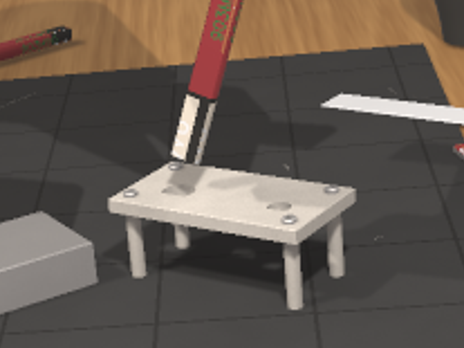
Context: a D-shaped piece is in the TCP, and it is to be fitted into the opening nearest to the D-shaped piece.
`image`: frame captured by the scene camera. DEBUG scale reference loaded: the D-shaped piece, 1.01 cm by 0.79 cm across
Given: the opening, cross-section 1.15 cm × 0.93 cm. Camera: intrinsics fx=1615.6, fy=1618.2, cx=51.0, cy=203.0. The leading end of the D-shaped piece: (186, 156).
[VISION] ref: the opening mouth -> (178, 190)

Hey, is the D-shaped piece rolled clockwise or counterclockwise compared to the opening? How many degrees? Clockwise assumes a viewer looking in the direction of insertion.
Can't tell exactly from this view: somewhere between 2° clockwise and 32° counterclockwise. A closer look or another angle would help.
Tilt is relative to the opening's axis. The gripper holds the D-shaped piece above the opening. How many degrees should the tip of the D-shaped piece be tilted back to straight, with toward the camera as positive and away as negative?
+8°
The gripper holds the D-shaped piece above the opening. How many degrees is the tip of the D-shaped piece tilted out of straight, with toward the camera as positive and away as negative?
-8°
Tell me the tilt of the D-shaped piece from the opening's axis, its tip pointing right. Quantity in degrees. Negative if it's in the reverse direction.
-18
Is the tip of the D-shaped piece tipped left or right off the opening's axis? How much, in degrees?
Left, 18°
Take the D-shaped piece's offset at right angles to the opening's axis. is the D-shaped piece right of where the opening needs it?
yes
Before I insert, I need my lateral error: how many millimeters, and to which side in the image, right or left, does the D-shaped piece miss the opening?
4 mm, right
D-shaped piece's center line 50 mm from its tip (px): (221, 20)
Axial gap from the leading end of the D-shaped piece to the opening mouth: 13 mm
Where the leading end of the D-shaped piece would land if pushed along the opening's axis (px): (189, 192)
